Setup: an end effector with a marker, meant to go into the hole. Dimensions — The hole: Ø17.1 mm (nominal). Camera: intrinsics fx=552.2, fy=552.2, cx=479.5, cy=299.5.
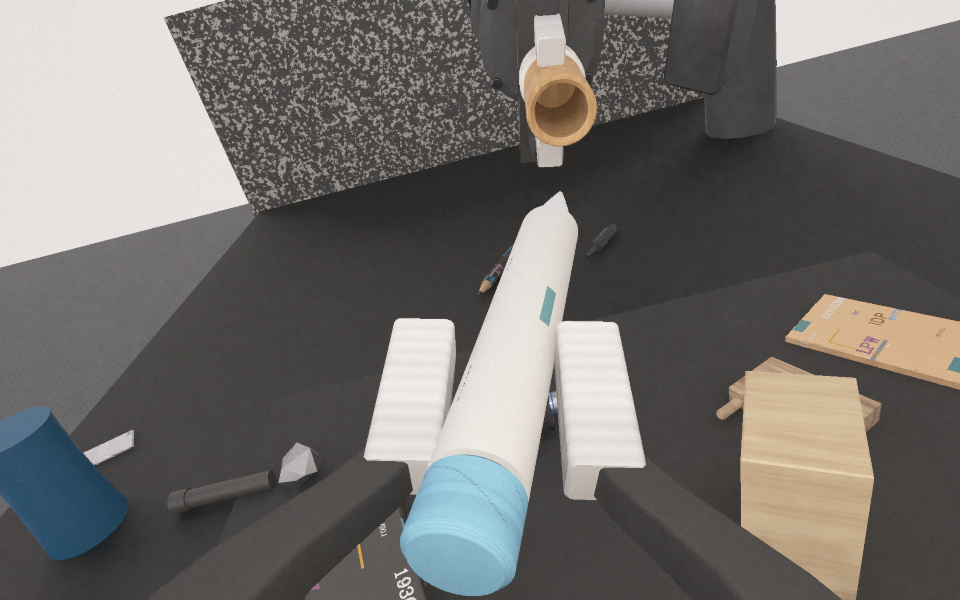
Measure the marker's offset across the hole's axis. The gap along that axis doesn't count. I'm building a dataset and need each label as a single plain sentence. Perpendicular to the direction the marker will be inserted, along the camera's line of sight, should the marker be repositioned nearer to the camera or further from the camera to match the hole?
It should be repositioned nearer to the camera.

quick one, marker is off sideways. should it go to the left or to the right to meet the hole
to the right

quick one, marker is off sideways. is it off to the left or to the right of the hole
to the left

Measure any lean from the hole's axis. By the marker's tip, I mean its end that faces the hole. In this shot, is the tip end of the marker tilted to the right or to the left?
It's tilted to the right.

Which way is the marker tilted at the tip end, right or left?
Right

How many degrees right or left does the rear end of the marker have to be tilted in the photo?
10° right.
